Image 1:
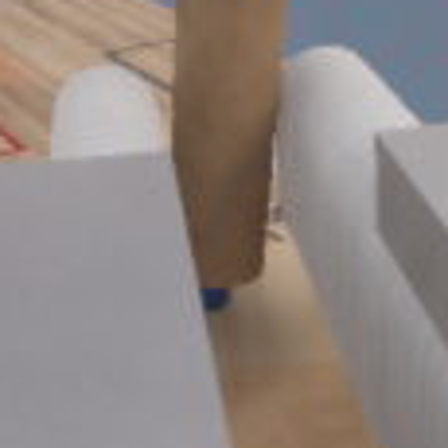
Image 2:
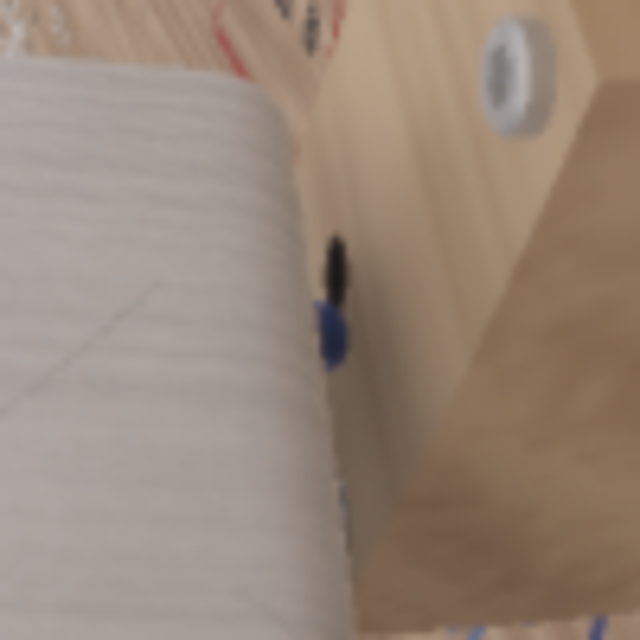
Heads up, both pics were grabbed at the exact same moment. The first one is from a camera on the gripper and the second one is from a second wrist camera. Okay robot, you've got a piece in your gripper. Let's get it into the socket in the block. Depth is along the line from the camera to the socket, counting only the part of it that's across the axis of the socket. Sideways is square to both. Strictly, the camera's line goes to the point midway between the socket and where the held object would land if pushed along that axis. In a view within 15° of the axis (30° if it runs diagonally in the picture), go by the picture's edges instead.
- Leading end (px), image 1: [211, 304]
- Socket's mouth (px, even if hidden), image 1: [208, 289]
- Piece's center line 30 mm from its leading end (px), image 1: [228, 61]
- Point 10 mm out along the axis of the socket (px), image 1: [203, 215]
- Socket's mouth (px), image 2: [336, 274]
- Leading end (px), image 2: [338, 340]
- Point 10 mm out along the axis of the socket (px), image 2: [175, 275]
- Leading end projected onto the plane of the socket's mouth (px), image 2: [350, 339]
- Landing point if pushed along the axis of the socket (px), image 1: [211, 310]
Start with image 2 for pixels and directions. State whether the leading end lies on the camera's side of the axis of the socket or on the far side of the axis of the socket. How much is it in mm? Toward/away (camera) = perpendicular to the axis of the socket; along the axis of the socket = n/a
Camera's side, 3.2 mm
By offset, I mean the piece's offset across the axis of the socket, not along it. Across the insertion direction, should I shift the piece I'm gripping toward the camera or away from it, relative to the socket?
I should shift it away from the camera.
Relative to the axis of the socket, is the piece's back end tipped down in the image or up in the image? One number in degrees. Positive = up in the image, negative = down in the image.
3
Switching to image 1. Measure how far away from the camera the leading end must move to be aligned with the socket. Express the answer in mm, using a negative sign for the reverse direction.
5.2
